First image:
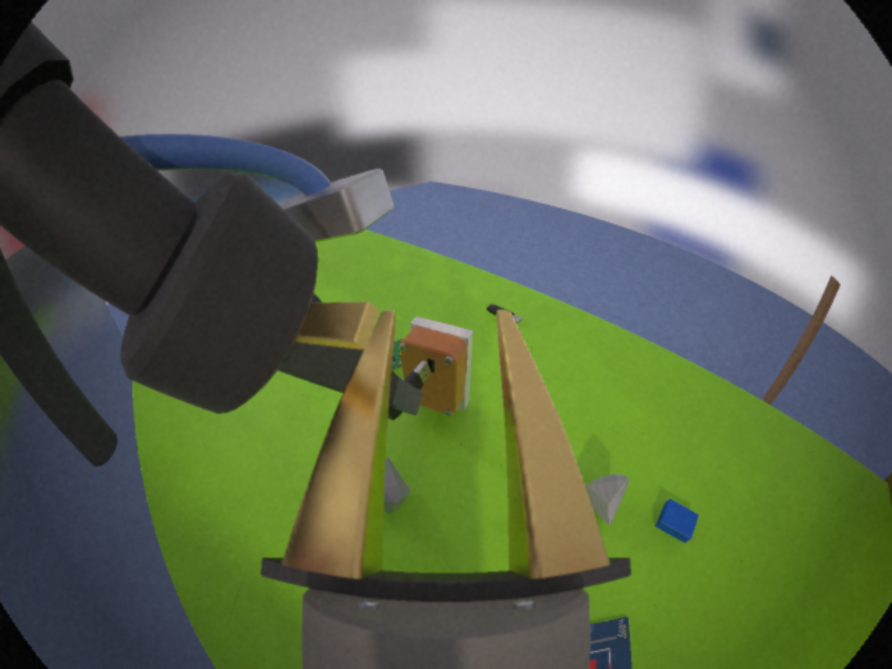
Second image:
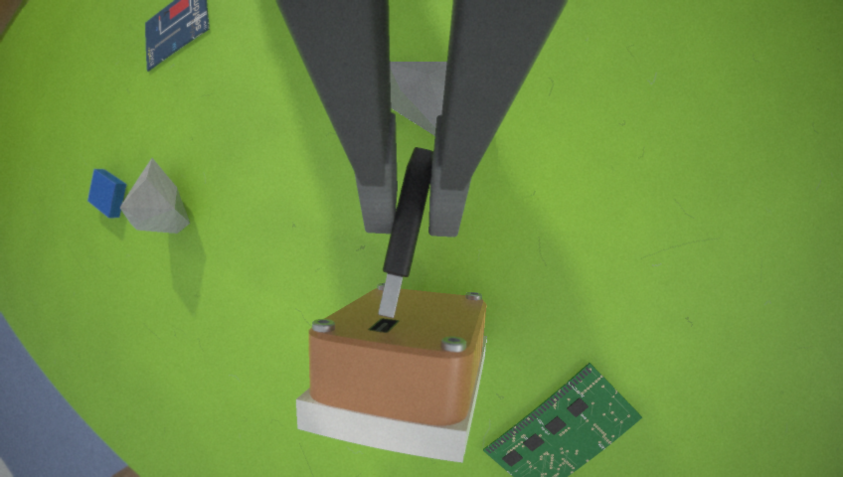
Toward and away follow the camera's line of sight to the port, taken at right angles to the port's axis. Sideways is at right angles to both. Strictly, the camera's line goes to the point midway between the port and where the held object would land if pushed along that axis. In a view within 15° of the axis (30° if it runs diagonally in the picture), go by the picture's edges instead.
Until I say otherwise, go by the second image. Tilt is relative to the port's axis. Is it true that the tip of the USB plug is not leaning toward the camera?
No
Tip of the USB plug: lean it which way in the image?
Right
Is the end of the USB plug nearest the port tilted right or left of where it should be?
left
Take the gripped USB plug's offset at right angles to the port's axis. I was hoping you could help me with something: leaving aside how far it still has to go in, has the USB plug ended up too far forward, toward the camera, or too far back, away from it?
forward
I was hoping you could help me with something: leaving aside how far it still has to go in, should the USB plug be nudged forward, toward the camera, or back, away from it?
back
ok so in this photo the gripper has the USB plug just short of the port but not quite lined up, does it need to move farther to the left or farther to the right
farther to the left
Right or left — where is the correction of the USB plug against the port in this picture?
Left
